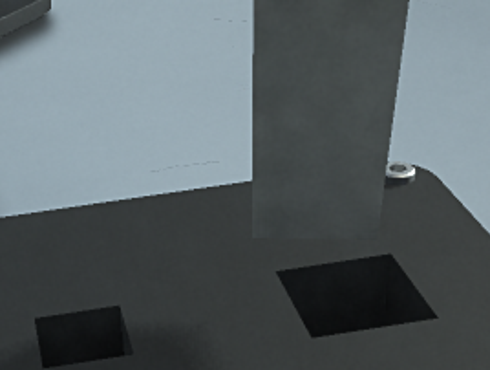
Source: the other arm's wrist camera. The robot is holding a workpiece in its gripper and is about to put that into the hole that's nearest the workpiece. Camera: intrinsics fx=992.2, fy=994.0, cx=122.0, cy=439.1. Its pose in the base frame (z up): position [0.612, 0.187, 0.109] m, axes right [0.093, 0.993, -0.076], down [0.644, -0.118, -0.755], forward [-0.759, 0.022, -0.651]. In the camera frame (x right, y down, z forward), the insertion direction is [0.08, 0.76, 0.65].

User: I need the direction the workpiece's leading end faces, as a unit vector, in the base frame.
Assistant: [-0.21, 0.05, -0.98]

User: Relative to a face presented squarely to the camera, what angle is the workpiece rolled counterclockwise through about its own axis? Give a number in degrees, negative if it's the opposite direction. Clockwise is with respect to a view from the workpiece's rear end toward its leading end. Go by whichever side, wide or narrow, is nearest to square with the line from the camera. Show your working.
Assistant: Across its leading end, its midline runs from (255, 198) to (375, 198)
Square to the camera, that would run from (255, 197) to (375, 199)
So it's rolled about 2° counterclockwise
=> 2

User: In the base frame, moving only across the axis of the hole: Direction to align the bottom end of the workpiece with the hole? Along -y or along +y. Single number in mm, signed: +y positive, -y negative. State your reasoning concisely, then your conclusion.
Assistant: Move right ≈ 5.3 mm, along [0.29, 0.96, 0.00]
Move to the far side ≈ 0.3 mm, along [-0.96, 0.29, 0.00]
y: 5.3 × 0.96 + 0.3 × 0.29 = 5.2 mm
=> 5.2

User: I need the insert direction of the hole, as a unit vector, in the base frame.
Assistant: [0.00, 0.00, -1.00]

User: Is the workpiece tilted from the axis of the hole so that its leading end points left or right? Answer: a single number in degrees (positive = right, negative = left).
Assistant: -1

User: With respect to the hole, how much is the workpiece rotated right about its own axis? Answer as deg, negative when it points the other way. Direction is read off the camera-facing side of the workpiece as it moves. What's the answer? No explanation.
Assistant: -18

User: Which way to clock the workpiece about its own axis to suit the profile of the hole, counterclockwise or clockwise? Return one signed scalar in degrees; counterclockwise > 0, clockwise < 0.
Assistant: 18

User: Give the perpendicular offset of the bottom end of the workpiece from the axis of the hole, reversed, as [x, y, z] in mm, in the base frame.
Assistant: [1.2, 5.1, 0.0]

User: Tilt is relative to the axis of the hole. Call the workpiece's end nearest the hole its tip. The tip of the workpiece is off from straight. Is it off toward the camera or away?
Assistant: away

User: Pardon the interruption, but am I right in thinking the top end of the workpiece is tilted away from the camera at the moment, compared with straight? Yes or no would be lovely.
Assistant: No

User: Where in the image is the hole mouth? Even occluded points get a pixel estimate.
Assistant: (353, 293)

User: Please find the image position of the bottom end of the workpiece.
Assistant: (315, 198)

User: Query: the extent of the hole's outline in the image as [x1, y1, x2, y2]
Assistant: [275, 253, 438, 338]

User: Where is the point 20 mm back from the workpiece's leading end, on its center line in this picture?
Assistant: (325, 38)

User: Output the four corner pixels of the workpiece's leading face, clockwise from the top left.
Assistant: (258, 160), (374, 160), (377, 239), (252, 238)

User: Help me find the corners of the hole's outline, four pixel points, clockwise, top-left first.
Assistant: (275, 271), (391, 253), (438, 318), (311, 338)

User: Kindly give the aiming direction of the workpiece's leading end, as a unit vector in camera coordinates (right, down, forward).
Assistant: [0.10, 0.60, 0.80]

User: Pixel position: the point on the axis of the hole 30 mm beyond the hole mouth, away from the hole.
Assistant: (375, 45)

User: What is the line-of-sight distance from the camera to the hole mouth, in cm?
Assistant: 12.6 cm

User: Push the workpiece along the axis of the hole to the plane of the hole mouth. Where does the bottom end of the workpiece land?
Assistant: (309, 293)
